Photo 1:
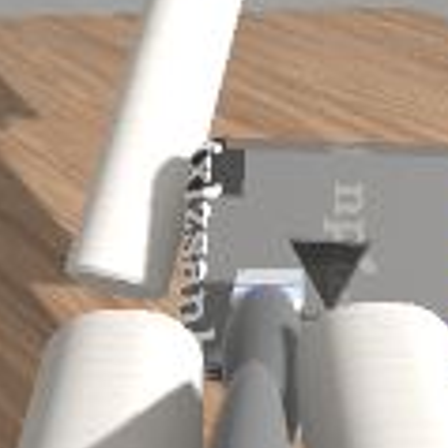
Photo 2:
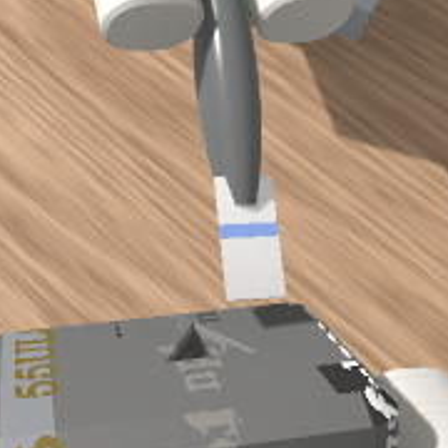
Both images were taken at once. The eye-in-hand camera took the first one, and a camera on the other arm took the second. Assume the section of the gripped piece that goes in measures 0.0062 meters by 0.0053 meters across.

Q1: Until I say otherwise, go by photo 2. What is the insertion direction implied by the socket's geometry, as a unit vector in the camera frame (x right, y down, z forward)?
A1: [0.03, 0.99, 0.14]
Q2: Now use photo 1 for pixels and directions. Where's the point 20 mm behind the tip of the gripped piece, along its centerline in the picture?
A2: (265, 350)
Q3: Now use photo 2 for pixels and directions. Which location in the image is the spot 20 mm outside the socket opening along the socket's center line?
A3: (200, 137)
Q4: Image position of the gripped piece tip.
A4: (250, 299)
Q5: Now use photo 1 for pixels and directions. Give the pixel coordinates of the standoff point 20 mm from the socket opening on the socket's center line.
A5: (341, 210)
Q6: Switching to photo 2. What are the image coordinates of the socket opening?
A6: (205, 344)
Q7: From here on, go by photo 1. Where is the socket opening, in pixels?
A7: (328, 264)
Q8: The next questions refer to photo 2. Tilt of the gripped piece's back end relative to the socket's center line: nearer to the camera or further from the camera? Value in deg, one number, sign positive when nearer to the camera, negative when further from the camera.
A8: -25
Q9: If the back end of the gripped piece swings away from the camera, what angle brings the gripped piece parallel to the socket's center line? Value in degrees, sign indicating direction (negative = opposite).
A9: -25
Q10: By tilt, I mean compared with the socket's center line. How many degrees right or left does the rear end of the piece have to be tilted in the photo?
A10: 5° right.
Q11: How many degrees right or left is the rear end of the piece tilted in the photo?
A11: 5° left.
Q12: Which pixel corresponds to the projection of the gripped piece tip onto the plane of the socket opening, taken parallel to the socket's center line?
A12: (250, 325)
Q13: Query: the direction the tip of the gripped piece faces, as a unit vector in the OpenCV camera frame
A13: [0.08, 0.96, -0.29]
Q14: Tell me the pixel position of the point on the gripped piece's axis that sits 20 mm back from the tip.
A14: (229, 107)
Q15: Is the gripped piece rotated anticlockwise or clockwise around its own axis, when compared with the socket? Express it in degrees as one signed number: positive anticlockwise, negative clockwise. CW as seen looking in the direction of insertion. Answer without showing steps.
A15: +4
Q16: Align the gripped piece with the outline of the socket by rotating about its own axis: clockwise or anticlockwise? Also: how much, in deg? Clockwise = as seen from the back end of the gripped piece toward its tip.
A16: Clockwise, 4°
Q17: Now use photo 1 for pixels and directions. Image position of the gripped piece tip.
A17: (271, 287)
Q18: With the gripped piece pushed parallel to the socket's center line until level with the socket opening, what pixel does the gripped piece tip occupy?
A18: (271, 292)
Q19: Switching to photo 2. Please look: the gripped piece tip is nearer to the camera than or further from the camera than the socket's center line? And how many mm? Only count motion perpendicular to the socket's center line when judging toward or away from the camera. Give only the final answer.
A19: Further, 4.2 mm
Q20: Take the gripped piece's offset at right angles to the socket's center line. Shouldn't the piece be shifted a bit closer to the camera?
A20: Yes
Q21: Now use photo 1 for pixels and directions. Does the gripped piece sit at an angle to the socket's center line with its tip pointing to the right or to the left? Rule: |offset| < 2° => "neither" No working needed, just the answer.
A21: Right
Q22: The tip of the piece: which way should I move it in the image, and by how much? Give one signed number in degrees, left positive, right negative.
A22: 3°
